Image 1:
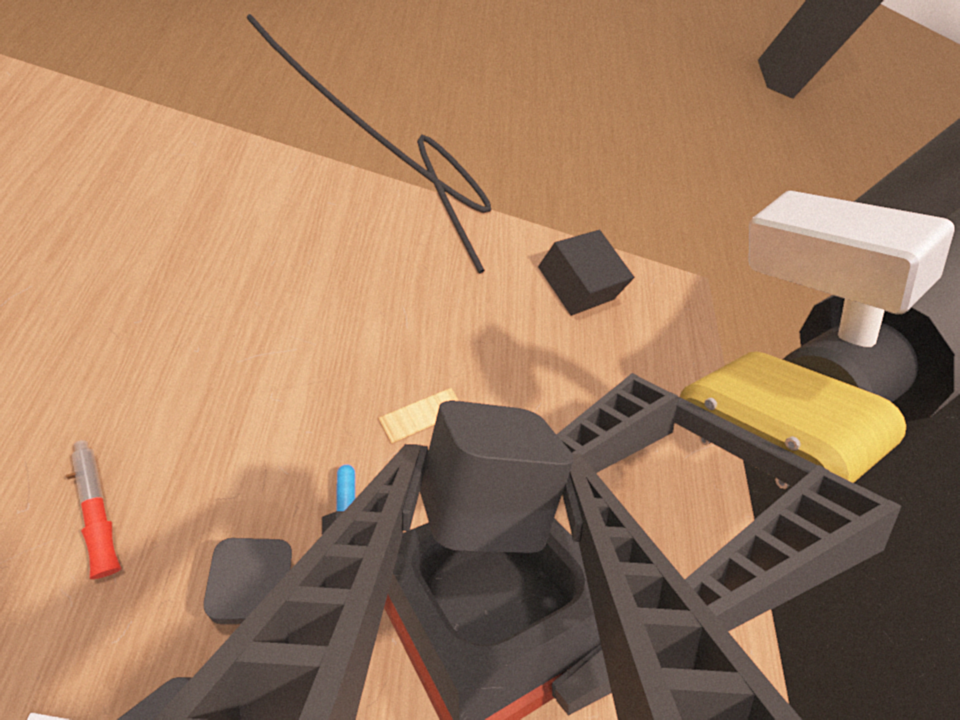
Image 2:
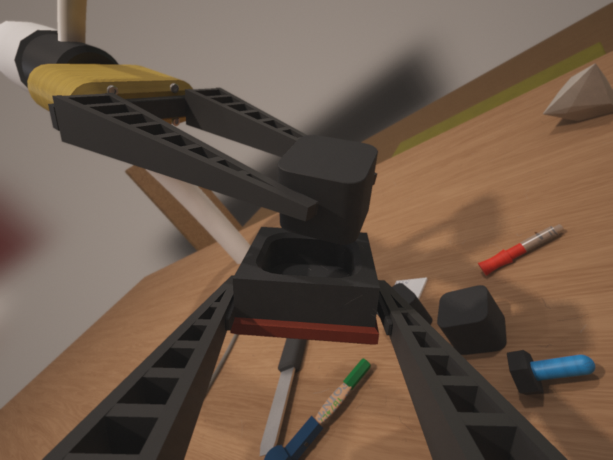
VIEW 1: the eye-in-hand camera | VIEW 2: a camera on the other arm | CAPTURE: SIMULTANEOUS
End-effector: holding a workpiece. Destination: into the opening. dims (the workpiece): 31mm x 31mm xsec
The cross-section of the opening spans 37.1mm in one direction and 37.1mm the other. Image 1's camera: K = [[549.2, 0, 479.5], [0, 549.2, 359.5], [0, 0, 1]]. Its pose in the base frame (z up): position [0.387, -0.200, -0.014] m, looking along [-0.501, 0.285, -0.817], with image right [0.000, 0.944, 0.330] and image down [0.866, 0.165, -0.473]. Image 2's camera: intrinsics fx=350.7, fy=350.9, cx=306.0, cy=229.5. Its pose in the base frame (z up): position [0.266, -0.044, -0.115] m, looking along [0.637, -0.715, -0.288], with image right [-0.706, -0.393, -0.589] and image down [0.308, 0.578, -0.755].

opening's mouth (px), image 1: (496, 567)
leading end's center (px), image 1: (480, 514)
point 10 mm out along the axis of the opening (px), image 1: (496, 540)
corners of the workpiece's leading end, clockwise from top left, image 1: (415, 479), (513, 485), (552, 553), (436, 550)
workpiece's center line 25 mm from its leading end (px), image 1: (503, 432)
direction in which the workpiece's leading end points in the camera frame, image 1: [-0.24, 0.92, 0.30]
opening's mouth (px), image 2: (310, 252)
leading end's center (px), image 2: (325, 215)
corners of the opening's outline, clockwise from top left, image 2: (273, 232), (353, 237), (358, 276), (256, 270)
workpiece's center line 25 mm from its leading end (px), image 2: (329, 158)
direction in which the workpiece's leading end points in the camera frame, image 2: [-0.02, 0.78, 0.63]
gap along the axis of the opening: 16 mm
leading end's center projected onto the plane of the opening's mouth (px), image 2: (323, 250)
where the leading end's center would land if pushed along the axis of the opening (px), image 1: (480, 556)

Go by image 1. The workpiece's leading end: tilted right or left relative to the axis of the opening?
left

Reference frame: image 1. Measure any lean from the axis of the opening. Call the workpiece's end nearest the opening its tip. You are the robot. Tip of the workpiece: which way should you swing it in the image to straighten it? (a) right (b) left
a

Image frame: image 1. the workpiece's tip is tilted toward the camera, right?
yes

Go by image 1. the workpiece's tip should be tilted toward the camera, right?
no

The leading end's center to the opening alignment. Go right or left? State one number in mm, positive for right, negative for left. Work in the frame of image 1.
+4

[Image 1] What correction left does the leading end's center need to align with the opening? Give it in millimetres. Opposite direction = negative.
-4

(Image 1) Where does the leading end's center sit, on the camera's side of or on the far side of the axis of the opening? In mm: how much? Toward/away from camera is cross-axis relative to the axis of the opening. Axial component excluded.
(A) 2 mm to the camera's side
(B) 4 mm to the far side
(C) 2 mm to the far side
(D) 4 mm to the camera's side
B

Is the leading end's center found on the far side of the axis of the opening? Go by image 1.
yes

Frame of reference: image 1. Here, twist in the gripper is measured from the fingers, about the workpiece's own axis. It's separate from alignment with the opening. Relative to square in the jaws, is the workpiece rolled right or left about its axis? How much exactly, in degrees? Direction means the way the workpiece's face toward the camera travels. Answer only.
right, 17°

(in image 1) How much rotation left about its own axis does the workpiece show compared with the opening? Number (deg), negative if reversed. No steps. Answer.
+15

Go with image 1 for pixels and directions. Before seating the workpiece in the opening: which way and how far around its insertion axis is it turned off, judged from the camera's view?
clockwise 15°
